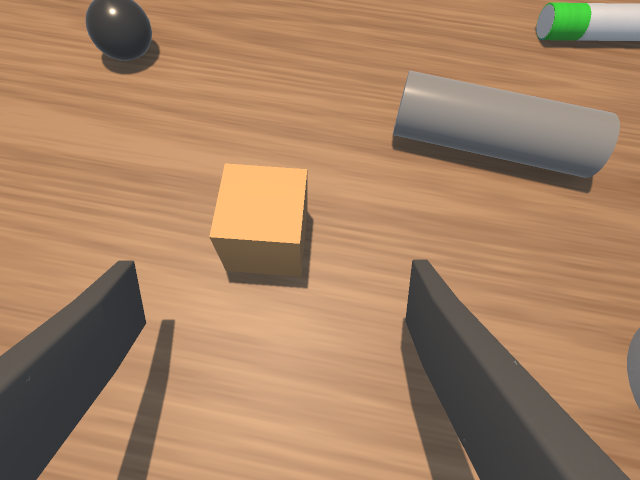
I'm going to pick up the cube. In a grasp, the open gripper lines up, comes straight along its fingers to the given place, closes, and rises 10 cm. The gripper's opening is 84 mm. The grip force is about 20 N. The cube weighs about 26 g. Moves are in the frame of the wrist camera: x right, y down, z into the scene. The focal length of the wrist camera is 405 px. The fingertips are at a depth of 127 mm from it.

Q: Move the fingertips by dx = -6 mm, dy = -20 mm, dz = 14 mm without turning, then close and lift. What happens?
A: It's held firmly, and lifts cleanly.

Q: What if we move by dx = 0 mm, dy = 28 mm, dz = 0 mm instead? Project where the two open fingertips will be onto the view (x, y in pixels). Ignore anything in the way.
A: (140, 384) and (408, 380)

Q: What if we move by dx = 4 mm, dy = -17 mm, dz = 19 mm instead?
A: (175, 238) and (408, 238)
